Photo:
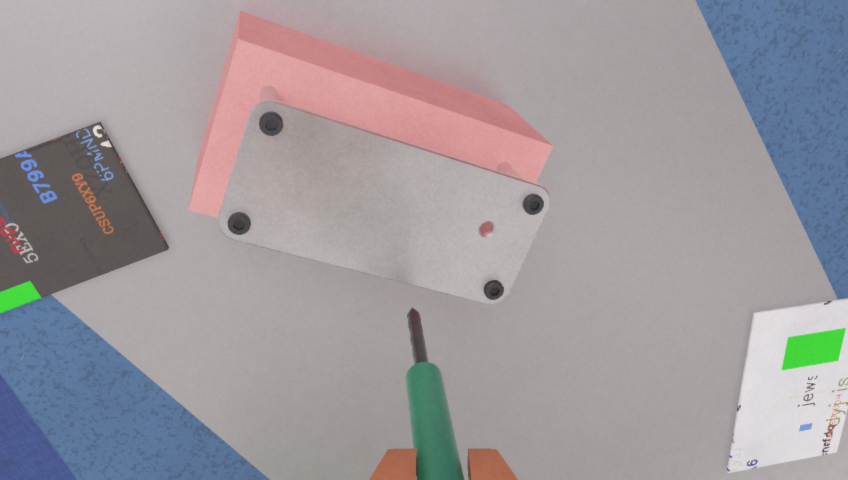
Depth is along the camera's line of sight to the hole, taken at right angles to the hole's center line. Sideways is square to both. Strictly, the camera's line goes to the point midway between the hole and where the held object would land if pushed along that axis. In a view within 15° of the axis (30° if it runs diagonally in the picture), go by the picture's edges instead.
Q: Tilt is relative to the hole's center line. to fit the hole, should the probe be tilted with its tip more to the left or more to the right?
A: left
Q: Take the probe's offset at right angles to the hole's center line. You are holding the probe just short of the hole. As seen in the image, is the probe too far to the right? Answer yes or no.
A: No
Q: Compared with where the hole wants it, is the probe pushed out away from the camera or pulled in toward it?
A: Pushed out
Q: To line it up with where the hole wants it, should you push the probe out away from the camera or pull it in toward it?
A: Pull in
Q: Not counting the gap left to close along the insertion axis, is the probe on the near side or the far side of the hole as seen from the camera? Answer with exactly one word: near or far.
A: far
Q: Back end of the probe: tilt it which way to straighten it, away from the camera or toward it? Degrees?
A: Away from the camera, 10°
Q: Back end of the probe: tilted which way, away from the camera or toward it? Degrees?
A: Toward the camera, 10°
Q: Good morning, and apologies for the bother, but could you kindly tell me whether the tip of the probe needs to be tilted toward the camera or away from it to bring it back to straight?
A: Toward
